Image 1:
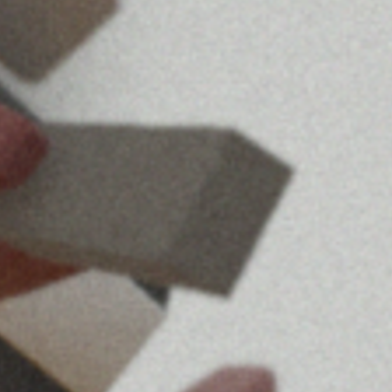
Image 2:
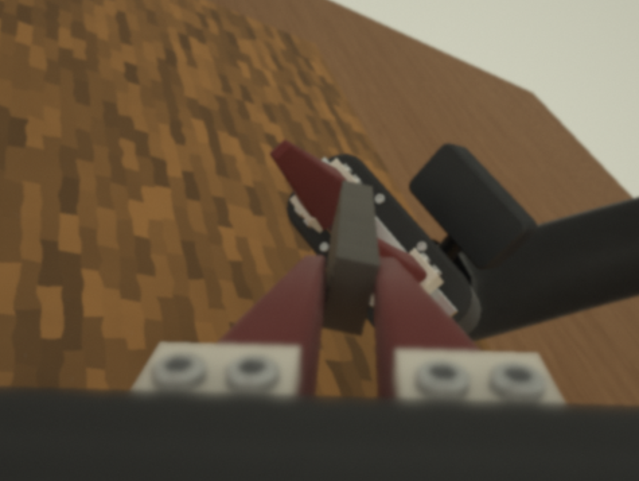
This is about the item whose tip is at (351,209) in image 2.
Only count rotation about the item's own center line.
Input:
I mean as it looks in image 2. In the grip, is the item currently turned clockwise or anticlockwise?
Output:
clockwise
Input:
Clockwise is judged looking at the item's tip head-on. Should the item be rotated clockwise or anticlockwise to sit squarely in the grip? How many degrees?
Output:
11° clockwise
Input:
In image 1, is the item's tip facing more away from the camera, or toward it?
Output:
toward
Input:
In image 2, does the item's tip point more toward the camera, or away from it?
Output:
away
